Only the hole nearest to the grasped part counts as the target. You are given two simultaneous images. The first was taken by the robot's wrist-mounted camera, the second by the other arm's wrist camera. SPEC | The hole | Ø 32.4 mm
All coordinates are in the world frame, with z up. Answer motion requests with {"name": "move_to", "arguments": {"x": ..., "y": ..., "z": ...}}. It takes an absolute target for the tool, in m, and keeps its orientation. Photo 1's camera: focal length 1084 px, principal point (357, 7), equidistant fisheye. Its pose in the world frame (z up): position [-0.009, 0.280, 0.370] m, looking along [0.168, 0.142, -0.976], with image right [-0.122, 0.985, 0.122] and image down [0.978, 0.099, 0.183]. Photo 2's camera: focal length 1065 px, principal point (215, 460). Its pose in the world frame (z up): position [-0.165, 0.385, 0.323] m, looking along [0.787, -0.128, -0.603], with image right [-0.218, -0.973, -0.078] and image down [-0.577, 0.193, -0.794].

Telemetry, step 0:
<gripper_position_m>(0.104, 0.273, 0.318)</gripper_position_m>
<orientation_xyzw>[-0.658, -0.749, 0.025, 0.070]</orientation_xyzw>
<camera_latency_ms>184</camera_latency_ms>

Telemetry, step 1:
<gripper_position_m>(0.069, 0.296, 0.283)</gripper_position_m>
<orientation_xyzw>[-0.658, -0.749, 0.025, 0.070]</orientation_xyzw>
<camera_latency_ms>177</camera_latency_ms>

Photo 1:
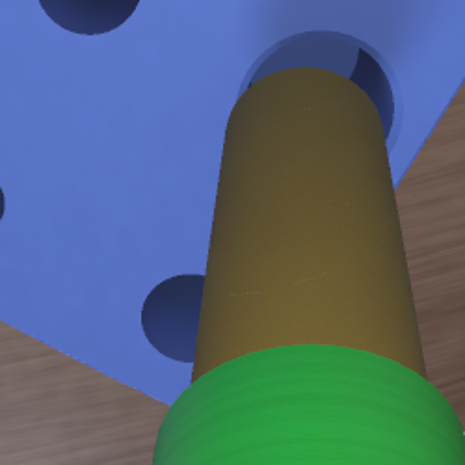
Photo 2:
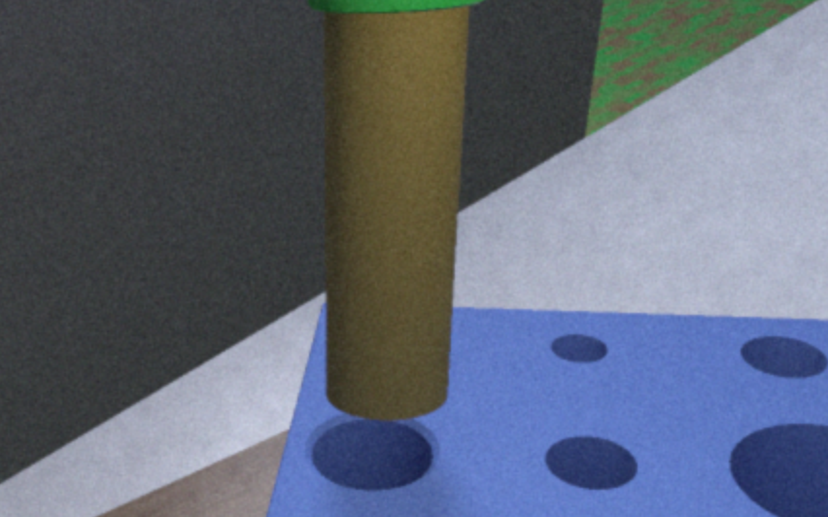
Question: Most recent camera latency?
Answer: 177 ms
